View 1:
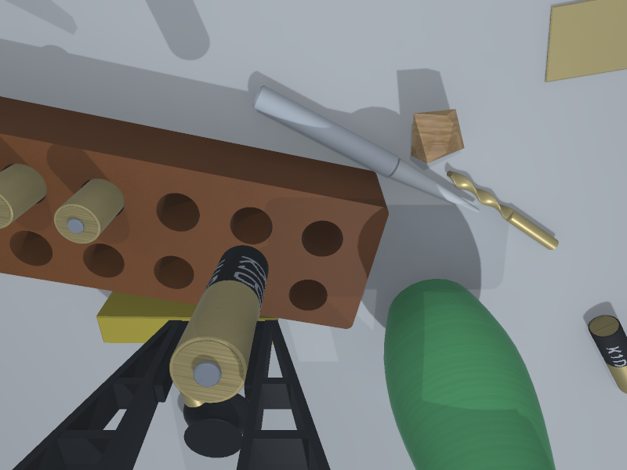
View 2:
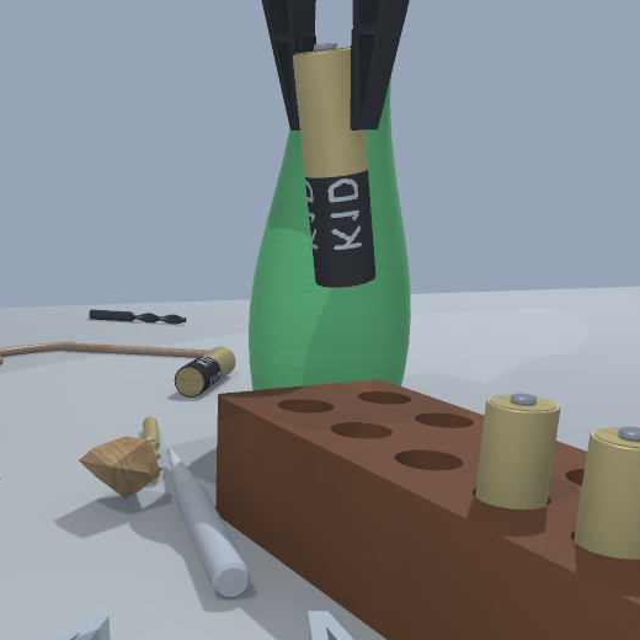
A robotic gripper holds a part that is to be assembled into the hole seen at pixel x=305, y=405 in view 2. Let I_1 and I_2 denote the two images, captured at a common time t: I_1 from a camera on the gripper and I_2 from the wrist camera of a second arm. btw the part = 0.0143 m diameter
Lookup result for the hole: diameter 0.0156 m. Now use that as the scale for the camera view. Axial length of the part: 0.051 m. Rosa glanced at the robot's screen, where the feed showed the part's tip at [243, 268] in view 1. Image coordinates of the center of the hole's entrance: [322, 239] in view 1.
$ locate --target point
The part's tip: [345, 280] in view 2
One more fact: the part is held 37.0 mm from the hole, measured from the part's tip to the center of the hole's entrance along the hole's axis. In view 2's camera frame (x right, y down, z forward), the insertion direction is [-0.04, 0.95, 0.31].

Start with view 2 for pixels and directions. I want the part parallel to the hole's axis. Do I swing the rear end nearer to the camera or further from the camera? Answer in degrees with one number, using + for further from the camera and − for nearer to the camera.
7

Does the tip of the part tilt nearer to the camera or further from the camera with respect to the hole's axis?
Further

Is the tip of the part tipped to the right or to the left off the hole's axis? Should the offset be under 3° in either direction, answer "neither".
Right

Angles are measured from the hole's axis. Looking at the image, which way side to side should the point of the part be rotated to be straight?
Left

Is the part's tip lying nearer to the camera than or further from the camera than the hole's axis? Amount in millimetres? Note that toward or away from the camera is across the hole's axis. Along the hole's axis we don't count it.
24.6 mm nearer

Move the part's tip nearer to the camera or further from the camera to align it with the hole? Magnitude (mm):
24.6 mm further

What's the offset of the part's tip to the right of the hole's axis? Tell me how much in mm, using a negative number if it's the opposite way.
8.4
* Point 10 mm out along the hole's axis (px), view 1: [322, 253]
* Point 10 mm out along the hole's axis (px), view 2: [307, 370]
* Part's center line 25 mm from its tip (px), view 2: [336, 171]
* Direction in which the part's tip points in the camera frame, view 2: [0.12, 0.90, 0.42]
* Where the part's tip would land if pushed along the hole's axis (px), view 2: [336, 431]
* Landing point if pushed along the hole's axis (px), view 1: [258, 211]

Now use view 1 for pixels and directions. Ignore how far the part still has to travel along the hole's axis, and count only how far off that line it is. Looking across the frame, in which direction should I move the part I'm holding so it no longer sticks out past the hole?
To the right.

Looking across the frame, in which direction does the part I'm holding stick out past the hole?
To the left.
